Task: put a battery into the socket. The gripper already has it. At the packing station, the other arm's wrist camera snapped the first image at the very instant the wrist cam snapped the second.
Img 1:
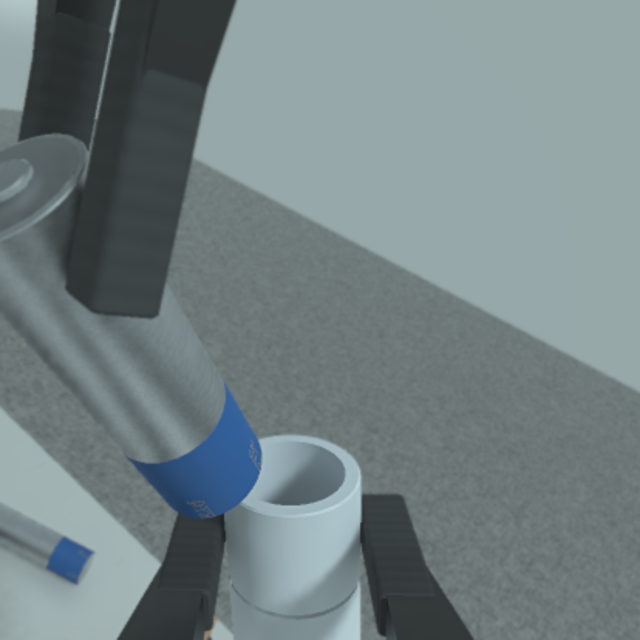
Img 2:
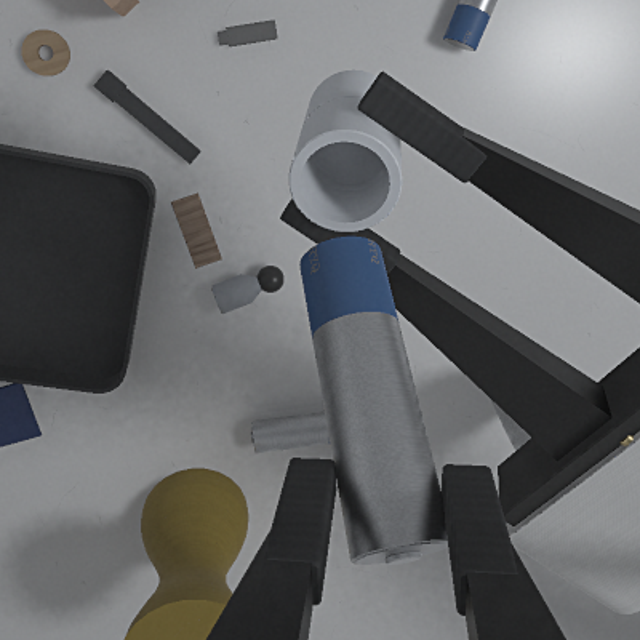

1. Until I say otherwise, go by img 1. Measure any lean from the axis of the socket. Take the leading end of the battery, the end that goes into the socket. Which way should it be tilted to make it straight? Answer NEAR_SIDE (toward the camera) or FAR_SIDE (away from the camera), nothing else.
NEAR_SIDE
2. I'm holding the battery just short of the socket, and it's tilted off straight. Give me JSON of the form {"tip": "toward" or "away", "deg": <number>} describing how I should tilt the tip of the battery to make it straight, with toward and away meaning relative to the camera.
{"tip": "toward", "deg": 25.8}
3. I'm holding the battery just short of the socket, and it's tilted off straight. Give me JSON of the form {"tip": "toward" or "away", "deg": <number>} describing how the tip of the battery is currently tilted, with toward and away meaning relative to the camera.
{"tip": "away", "deg": 25.8}
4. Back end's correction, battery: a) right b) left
a
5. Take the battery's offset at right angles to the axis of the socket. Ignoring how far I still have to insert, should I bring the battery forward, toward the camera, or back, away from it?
I should bring it back.
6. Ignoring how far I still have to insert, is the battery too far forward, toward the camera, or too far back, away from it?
It's too far forward.
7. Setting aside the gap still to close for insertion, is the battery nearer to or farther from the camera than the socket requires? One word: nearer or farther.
nearer
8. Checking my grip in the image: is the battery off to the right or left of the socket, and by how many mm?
Left, 15.7 mm
